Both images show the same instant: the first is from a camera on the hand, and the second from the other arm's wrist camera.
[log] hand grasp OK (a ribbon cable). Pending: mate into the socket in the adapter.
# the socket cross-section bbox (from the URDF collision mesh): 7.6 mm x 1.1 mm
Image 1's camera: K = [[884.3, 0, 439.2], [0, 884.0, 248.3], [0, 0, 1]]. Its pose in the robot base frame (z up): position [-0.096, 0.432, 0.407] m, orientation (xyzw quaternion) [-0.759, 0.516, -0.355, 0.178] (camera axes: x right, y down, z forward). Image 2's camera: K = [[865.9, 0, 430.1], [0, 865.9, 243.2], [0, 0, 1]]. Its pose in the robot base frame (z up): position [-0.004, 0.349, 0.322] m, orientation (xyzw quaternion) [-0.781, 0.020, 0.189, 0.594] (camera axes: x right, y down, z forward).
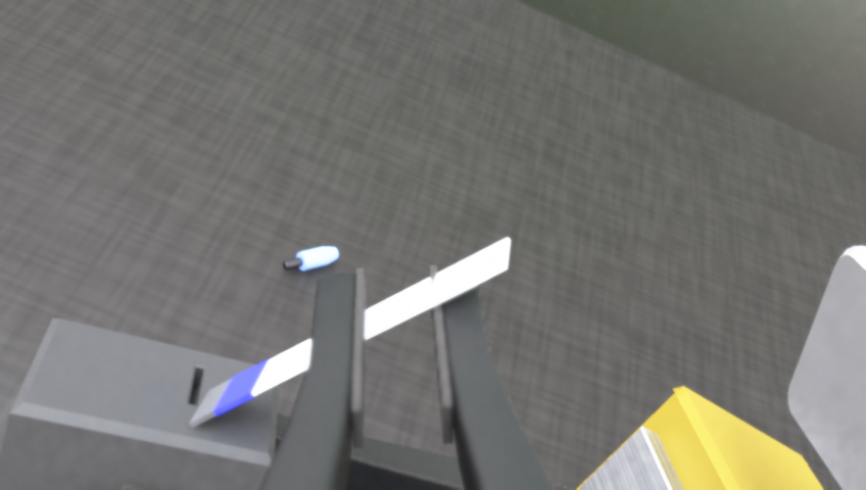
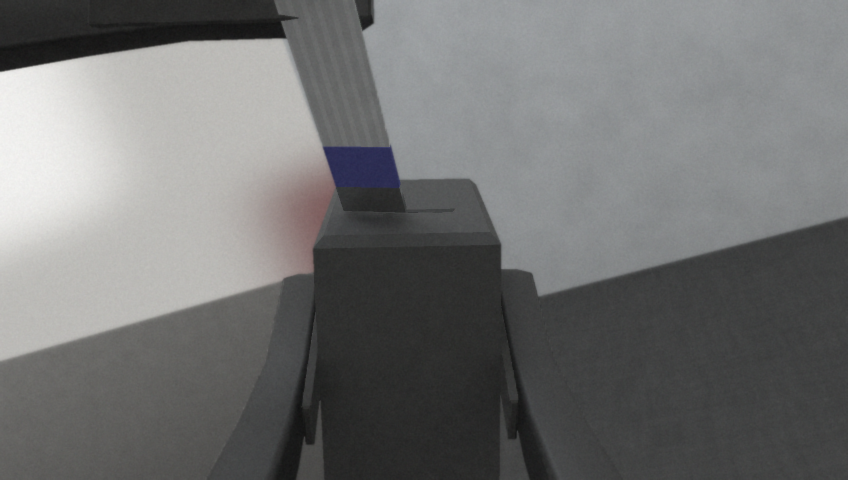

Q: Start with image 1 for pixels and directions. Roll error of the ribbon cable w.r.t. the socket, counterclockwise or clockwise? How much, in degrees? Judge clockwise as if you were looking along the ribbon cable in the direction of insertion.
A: 14 degrees clockwise
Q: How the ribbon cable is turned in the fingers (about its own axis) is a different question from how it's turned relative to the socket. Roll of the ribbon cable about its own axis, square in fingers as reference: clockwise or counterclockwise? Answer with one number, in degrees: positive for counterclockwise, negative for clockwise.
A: -19
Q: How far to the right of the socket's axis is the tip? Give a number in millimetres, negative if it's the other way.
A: 1.4
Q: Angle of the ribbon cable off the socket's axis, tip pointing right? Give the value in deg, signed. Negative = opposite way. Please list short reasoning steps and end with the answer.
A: Tip at (201, 408)
30 mm back along its center line: (394, 309)
If it were straight, that would be at (269, 210)
The difference has a component of 151.0 px right
At about 8.77 px/mm, that's 151.0 / 8.77 = 17.2 mm
Its rear end leans asin(17.2 / 30) = 35° that way, so its tip points left
=> -35
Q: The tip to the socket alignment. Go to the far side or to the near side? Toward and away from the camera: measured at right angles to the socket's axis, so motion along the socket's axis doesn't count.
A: Far side
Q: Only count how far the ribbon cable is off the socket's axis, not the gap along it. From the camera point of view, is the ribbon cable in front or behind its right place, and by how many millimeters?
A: In front, 4.9 mm
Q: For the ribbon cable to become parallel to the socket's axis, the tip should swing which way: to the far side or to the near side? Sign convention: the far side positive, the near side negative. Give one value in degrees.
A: -7
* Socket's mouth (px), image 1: (197, 384)
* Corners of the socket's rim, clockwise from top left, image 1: (196, 365), (204, 367), (197, 404), (189, 402)
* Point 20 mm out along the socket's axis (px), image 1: (238, 260)
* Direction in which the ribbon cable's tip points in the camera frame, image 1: [-0.84, 0.44, 0.32]
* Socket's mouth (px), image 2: (419, 211)
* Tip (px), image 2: (375, 209)
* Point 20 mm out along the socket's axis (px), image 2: (416, 29)
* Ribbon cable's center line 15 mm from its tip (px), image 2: (345, 109)
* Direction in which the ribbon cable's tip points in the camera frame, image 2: [0.14, 0.63, 0.76]
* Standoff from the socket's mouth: 0.5 mm
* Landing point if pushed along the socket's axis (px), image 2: (375, 213)
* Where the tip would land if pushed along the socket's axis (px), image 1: (200, 411)
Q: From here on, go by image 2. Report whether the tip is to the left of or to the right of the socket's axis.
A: Left
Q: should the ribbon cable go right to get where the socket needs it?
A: yes
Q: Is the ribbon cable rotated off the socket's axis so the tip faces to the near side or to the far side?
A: Far side
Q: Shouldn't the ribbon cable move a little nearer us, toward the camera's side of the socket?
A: No
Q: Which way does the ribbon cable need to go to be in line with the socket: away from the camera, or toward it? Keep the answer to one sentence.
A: It needs to go away from the camera.
